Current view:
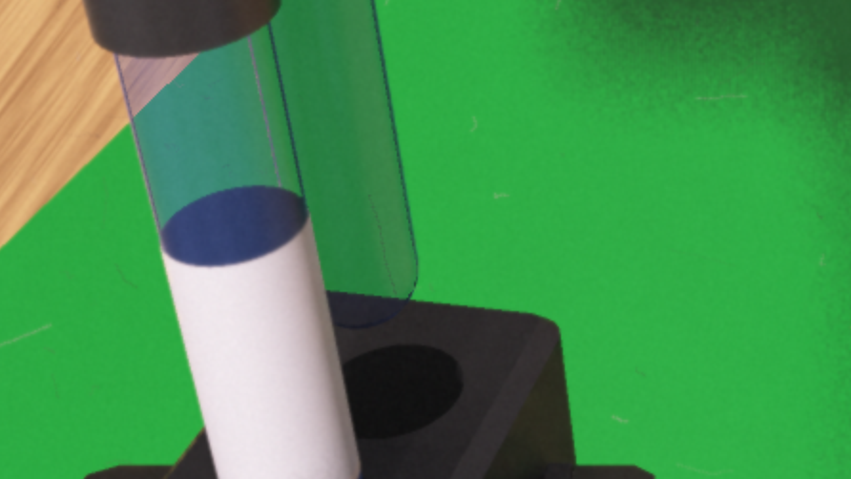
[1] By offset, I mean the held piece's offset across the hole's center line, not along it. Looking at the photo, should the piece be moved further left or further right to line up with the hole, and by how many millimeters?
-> Further right, 0.6 mm
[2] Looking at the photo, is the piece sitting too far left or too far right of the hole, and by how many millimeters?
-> Too far left, 0.6 mm
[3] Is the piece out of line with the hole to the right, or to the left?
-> left
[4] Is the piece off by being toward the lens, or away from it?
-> Away from the lens, 3.7 mm.
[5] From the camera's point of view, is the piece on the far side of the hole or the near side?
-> The far side
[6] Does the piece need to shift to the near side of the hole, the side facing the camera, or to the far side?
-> near
